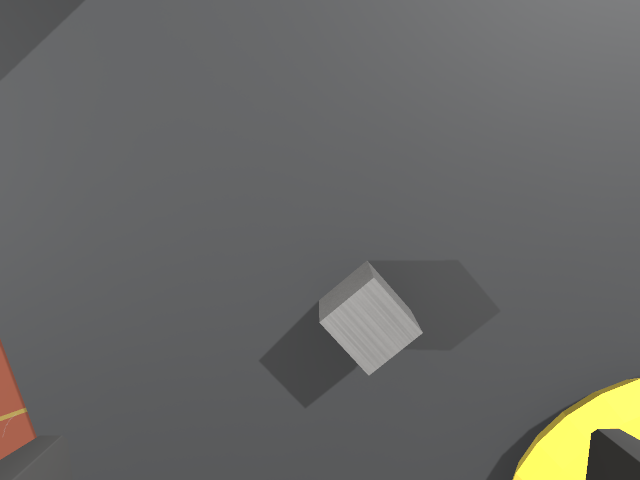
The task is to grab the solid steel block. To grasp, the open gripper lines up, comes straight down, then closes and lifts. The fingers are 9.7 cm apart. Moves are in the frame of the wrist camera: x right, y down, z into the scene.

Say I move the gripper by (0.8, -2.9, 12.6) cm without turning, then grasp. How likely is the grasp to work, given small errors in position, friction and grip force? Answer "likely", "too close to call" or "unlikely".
unlikely
